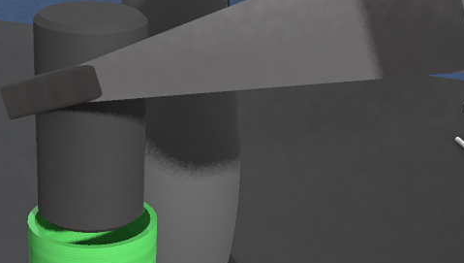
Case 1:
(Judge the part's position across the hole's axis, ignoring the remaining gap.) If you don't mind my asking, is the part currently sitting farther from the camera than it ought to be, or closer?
farther
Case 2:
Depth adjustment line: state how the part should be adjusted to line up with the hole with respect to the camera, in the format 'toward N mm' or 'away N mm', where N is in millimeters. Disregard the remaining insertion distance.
toward 1.0 mm
